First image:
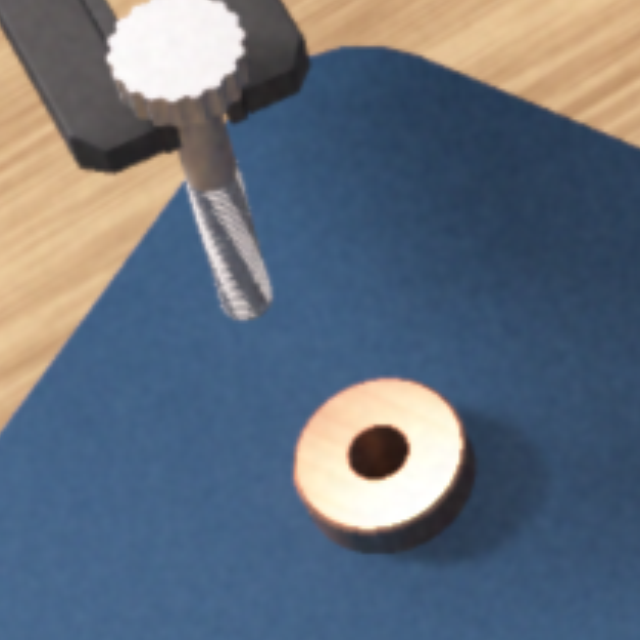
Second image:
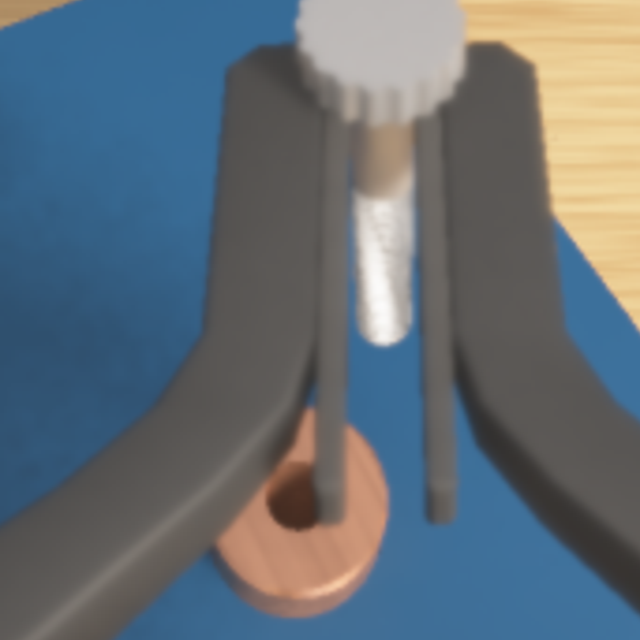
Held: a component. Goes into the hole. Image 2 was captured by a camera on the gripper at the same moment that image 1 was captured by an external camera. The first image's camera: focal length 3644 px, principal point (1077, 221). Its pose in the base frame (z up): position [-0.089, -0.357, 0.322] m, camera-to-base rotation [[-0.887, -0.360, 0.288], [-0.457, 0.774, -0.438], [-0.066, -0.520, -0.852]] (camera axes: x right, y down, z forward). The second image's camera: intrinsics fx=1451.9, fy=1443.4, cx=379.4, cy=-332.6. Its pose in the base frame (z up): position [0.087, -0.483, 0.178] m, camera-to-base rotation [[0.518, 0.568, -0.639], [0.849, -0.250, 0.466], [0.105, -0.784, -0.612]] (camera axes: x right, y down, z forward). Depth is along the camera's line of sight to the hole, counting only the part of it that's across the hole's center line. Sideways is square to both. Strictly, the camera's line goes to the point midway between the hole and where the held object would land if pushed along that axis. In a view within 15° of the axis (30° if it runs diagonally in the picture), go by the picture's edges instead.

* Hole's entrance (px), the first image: (378, 452)
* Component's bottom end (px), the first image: (247, 300)
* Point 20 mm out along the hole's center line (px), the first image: (321, 336)
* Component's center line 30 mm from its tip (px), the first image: (182, 69)
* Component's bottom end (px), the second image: (383, 318)
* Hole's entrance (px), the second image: (298, 495)
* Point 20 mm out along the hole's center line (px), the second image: (317, 378)
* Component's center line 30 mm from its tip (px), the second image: (381, 50)
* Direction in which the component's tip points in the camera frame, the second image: [0.01, 0.79, 0.61]
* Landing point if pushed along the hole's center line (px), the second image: (345, 498)
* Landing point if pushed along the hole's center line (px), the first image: (336, 474)
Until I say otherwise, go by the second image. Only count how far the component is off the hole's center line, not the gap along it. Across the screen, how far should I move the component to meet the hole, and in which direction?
3.9 mm to the left
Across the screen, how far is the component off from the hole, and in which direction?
3.9 mm to the right
